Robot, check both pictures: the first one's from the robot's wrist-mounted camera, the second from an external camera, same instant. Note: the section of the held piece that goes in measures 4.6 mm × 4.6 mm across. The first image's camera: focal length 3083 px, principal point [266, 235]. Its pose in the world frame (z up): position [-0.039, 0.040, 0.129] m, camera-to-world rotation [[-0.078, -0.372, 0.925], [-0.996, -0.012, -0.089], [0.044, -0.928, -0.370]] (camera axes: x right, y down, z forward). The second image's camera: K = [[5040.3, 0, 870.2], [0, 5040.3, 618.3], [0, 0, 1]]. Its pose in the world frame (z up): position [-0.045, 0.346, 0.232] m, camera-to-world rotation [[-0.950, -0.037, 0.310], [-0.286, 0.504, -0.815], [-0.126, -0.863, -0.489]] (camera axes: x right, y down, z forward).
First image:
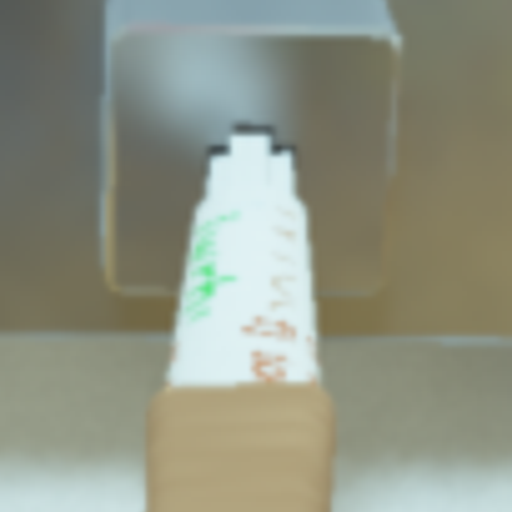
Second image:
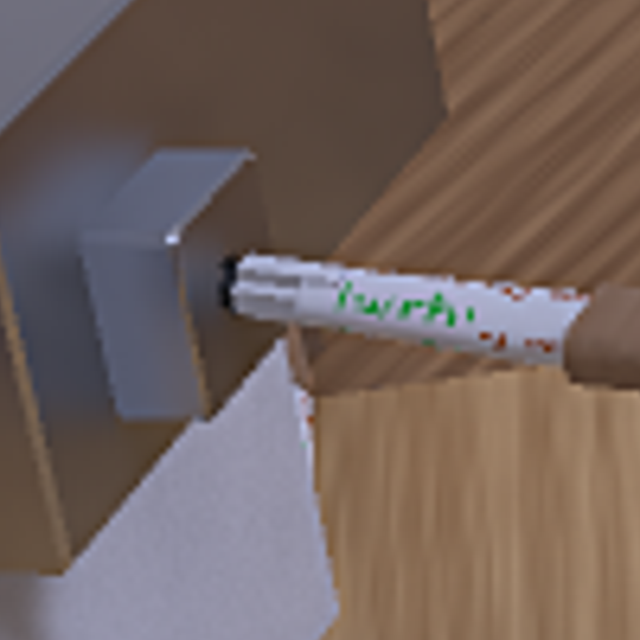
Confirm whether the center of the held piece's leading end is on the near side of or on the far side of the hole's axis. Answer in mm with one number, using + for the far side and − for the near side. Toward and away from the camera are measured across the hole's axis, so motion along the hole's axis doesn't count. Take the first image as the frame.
0.0

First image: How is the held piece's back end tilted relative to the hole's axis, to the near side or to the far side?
Far side

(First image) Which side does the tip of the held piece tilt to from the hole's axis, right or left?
Right

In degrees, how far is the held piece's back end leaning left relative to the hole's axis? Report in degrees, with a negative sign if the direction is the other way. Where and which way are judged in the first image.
+6
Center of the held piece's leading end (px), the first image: [252, 170]
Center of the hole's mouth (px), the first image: [251, 164]
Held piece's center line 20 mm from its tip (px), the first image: [245, 335]
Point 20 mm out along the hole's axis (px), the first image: [280, 301]
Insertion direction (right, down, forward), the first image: [-0.08, -0.37, 0.92]
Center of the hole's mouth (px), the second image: [233, 285]
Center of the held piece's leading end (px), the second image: [245, 285]
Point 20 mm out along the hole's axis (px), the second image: [469, 289]
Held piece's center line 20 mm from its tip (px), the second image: [475, 317]
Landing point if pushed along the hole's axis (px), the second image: [232, 284]
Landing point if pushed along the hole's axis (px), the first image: [250, 164]

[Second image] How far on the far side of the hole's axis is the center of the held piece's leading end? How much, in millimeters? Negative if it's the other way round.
-0.1

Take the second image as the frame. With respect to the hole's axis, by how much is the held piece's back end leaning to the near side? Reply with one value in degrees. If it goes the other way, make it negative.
+3

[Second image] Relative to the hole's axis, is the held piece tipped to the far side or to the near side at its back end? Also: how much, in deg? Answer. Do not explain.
Near side, 3°
